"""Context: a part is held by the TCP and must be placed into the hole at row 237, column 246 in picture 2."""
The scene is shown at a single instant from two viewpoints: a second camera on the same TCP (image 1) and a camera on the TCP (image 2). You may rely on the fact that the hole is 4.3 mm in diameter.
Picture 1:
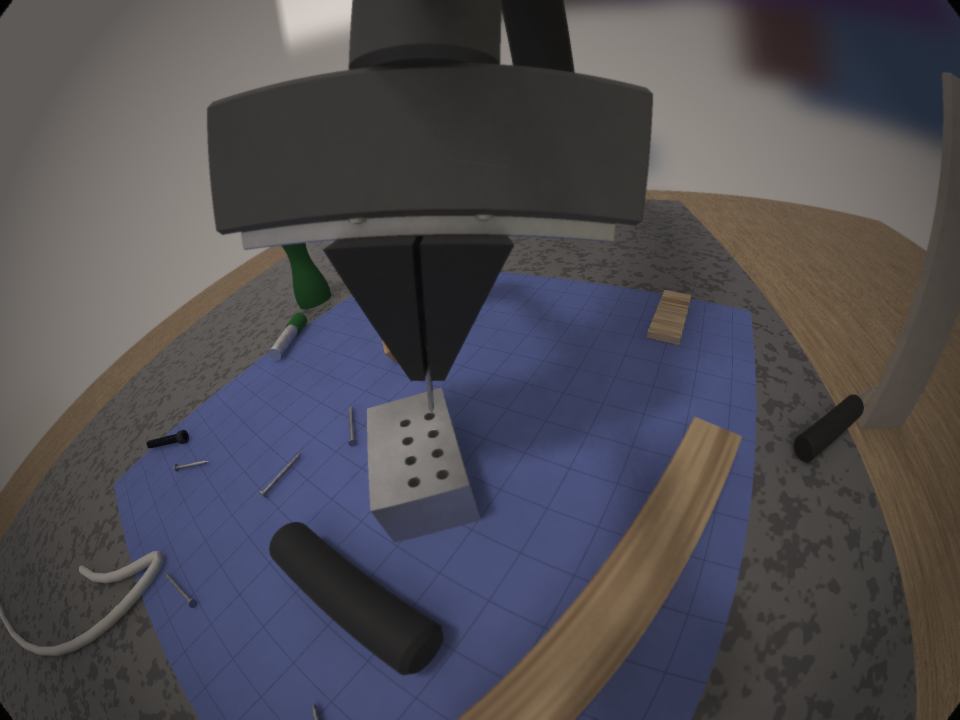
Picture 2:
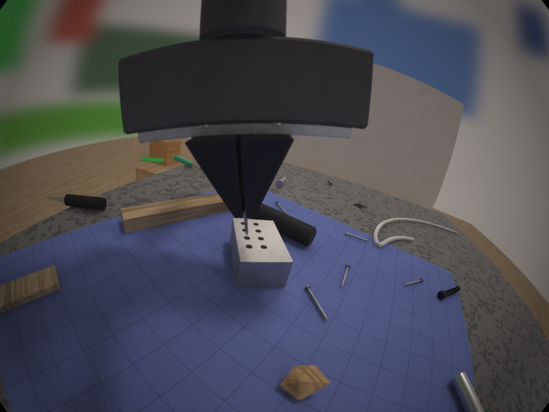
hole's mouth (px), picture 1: [433, 433]
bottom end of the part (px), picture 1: [431, 414]
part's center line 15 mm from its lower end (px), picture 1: [429, 380]
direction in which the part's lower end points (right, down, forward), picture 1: [-0.02, 0.87, 0.49]
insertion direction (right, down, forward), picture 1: [0.16, 0.80, 0.58]
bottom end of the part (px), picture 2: [246, 235]
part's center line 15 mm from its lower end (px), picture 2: [245, 216]
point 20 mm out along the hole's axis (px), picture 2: [251, 212]
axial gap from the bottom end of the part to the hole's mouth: 5.2 mm
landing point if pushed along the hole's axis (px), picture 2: [245, 241]
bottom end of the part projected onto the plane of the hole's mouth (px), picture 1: [434, 423]
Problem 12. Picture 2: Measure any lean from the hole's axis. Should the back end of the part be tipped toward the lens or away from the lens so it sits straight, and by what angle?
Away from the lens, 6°
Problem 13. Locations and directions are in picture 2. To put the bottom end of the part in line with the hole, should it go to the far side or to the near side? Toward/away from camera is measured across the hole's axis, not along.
far side
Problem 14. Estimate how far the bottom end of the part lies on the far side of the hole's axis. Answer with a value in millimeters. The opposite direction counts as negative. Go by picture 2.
-5.2
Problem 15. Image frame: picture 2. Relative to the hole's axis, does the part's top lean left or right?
left
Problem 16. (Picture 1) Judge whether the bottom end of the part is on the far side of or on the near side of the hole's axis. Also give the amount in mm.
4.9 mm to the far side
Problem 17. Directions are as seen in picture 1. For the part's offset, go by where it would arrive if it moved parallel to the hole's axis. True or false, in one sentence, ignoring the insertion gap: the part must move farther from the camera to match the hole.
False, it must not move farther from the camera.
